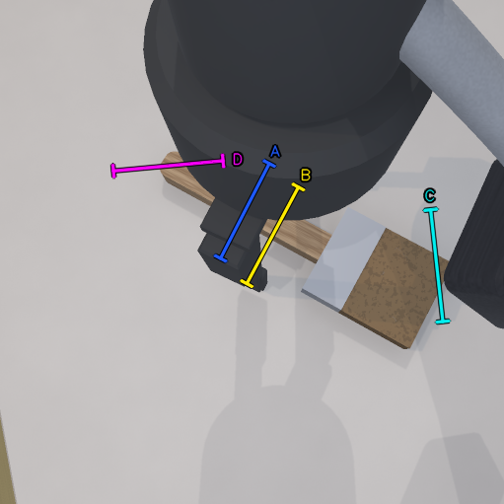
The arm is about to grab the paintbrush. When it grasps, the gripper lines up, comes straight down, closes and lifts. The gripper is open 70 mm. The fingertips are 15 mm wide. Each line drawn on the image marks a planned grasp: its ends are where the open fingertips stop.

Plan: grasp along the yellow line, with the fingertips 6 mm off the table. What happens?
It's held firmly, and lifts cleanly.
